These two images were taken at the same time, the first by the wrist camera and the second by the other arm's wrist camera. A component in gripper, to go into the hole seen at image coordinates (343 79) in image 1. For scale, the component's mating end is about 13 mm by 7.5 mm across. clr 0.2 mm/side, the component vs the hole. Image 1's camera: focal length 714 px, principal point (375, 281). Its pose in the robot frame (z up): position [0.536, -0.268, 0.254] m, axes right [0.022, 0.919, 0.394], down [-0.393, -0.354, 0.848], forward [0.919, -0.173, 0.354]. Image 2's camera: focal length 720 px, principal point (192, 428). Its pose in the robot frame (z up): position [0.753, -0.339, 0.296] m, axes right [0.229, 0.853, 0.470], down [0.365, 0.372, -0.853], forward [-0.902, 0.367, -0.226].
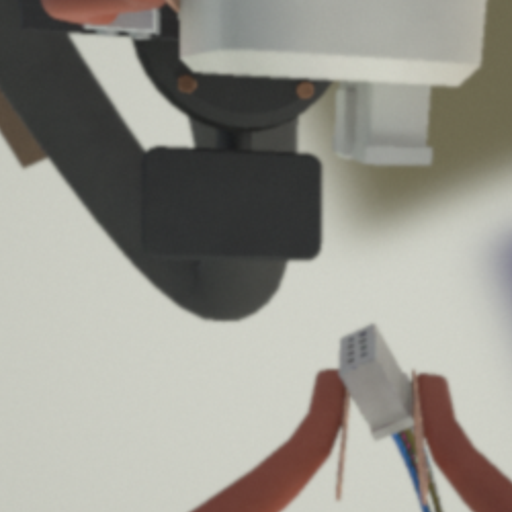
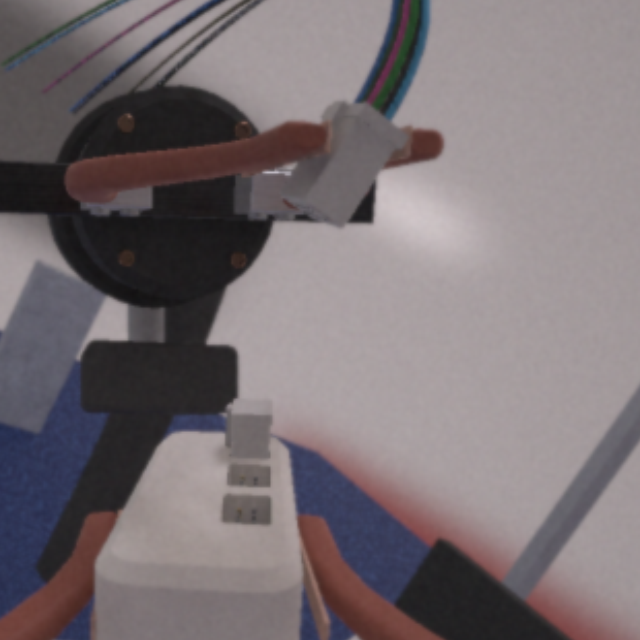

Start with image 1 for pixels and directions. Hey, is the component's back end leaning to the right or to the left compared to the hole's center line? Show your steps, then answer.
Leading end at (357, 346)
10 mm back along its center line: (381, 389)
If it were straight, that would be at (354, 398)
The difference has a component of 27.0 px to the right
At about 5.48 px/mm, that's 27.0 / 5.48 = 4.9 mm
Its back end leans asin(4.9 / 10) = 29° that way, so its leading end points to the left
=> right
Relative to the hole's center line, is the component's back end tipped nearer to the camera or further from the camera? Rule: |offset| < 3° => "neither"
further
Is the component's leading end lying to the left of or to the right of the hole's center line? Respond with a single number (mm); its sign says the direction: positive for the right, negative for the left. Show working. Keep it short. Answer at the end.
Leading end at (357, 346), hole at (343, 79)
Gap along the axis ≈ 45.6 mm
Pushed straight in, it lands at (369, 81)
Its miss has a component of 26.1 px to the right
Scale that way ≈ 6.6 px/mm
Offset = 26.1 / 6.6 = 4.0 mm
=> 4.0
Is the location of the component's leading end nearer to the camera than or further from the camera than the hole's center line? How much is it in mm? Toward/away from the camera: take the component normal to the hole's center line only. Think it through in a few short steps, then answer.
Image 1: leading end at (357, 346), hole at (343, 79)
Image 2: leading end at (309, 211), hole at (248, 475)
Let g be the gap along the axis, d the offset away from image 1's camera, and s the offset to the right in image 1
s ≈ 4.0 mm
In image 1 it looks 45.5 mm out along the axis: 1.0 g = 45.5
In image 2 it looks 40.0 mm out along the axis: 0.95 g - 0.29 d + 0.08 s = 40.0
Solving: g = 45.5 mm, d = 12.2 mm
=> further, 12.2 mm
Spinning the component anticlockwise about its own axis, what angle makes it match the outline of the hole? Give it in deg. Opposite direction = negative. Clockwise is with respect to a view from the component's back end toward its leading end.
-19
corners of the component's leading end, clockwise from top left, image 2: (276, 193), (303, 202), (344, 230), (313, 219)
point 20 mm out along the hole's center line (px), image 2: (253, 366)
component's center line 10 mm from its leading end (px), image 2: (347, 150)
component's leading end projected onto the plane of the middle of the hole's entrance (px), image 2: (293, 497)
